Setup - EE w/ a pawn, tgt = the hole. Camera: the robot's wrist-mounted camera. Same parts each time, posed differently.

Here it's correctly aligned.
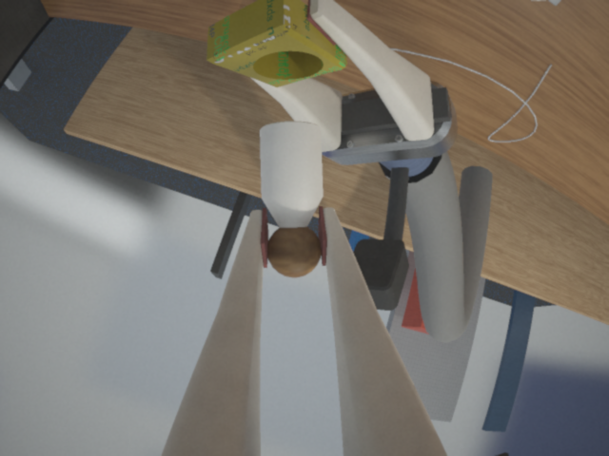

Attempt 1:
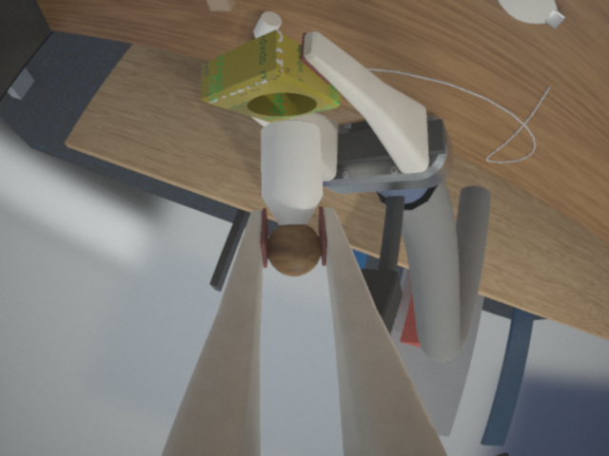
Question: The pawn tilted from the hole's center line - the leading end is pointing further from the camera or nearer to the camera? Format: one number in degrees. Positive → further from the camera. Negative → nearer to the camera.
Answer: 4
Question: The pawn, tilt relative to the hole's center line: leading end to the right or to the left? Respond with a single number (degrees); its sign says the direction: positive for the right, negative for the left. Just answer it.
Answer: 0
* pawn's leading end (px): (290, 130)
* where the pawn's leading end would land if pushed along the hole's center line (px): (289, 105)
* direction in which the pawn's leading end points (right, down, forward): [-0.03, -1.00, 0.06]
